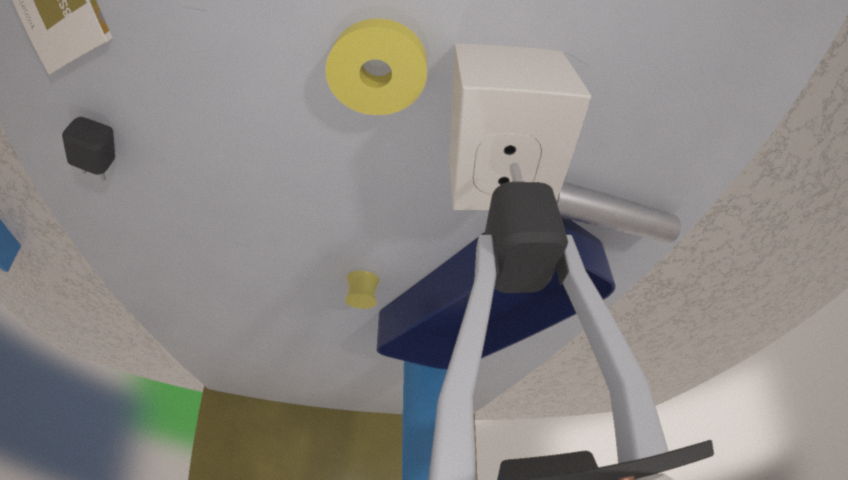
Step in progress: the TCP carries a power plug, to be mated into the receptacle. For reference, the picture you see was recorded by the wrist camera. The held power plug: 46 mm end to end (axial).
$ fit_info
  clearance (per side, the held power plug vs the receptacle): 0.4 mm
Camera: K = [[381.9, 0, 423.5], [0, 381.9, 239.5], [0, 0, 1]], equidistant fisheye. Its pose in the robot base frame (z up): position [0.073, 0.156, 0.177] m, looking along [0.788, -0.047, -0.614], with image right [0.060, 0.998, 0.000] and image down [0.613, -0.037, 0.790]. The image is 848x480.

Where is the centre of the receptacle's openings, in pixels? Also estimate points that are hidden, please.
(506,166)
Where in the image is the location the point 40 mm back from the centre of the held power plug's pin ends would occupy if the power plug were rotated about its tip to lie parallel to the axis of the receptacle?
(525,256)
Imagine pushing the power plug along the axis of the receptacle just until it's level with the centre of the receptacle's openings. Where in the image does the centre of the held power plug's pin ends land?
(506,165)
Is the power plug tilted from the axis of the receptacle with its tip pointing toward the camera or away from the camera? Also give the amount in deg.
0°
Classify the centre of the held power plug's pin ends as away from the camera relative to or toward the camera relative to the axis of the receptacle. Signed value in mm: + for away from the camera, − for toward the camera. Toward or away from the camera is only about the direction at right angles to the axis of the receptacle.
0
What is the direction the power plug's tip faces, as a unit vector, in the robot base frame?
[0.00, 0.00, -1.00]
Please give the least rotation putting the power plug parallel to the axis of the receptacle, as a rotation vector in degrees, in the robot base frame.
[0, 0, 0]
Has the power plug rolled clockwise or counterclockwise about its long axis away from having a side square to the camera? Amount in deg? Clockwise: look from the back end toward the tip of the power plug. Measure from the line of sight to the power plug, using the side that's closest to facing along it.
clockwise, 19°
